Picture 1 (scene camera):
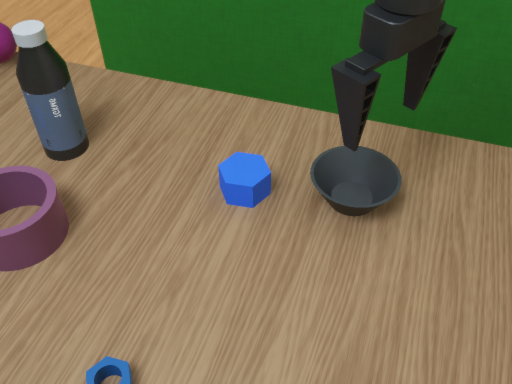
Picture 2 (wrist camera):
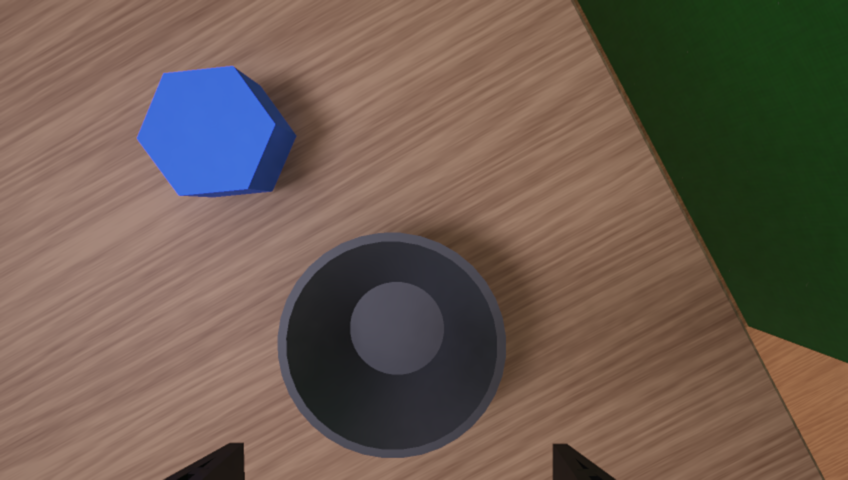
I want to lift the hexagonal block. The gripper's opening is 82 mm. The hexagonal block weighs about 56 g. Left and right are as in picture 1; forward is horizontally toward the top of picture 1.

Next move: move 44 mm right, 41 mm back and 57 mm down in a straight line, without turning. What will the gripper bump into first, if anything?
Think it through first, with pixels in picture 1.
Path of the gripper's tip: (381, 126) to (426, 202)
Height above the table: 100 mm to 42 mm
Nothing is in the way.
Answer: Nothing
